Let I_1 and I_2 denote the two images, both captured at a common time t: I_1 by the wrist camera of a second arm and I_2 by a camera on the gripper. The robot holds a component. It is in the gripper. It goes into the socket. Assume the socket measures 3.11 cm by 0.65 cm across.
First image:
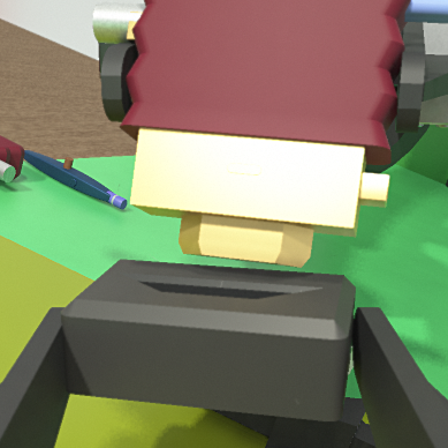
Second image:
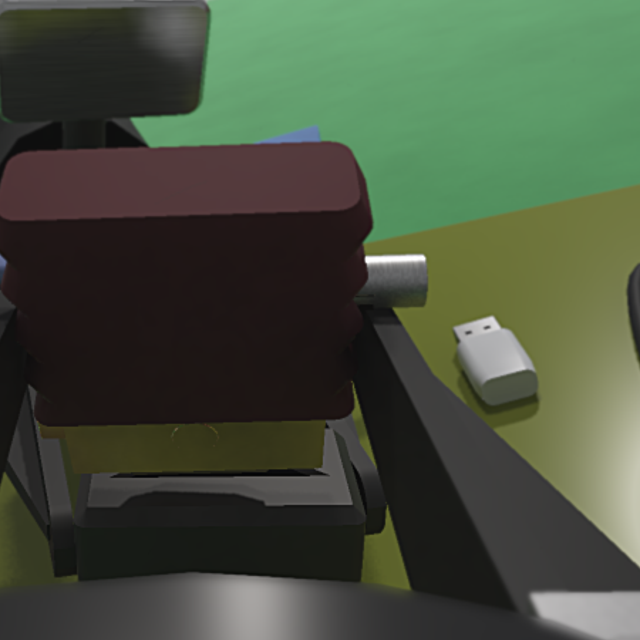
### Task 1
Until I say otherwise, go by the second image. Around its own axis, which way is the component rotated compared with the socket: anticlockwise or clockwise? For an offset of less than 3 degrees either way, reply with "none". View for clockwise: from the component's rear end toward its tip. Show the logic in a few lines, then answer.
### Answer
Across its tip, its midline runs from (137, 466) to (262, 463)
Matched to the socket, that would run from (137, 467) to (262, 461)
So it's rolled about 2° clockwise
Final answer: none
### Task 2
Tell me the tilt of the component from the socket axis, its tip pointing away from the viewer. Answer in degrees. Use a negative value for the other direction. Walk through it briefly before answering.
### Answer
If it were straight, the component would be seen about 58° from end-on
It's seen about 36° from end-on
Its rear end leans 58 - 36 = 22° toward the viewer, so its tip points away from the viewer
Final answer: 22
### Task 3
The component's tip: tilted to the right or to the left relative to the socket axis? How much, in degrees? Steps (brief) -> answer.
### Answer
Tip at (199, 464)
50 mm back along its center line: (181, 226)
If it were straight, that would be at (198, 160)
The difference has a component of 14.8 px to the left
At about 7.54 px/mm, that's 14.8 / 7.54 = 2.0 mm
Its rear end leans asin(2.0 / 50) = 2° that way, so its tip points to the right
Final answer: 2 degrees right
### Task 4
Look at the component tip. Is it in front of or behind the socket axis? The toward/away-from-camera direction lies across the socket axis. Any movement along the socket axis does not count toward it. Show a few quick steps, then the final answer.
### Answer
The second image: tip at (199, 464), socket at (219, 462)
The first image: tip at (239, 259), socket at (213, 287)
Let g be the gap along the axis, d the offset away from the second image's camera, and s the offset to the right in the second image
s ≈ -3.2 mm
In the second image it looks -0.3 mm out along the axis: 0.85 g + 0.53 d + 0.01 s = -0.3
In the first image it looks 4.8 mm out along the axis: 0.95 g - 0.31 d + 0.07 s = 4.8
Solving: g = 3.4 mm, d = -5.9 mm
Final answer: in front
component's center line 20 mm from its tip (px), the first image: (254, 144)
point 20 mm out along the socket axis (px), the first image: (214, 168)
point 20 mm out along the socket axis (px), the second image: (219, 356)
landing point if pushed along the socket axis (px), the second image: (199, 482)
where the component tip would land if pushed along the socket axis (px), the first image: (239, 278)
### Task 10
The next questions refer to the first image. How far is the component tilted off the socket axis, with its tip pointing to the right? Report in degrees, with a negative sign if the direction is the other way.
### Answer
-7
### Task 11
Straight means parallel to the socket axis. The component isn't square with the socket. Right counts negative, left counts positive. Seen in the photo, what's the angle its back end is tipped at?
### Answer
-7°
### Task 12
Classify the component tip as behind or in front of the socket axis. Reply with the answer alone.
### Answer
behind
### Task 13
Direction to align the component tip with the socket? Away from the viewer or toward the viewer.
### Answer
toward
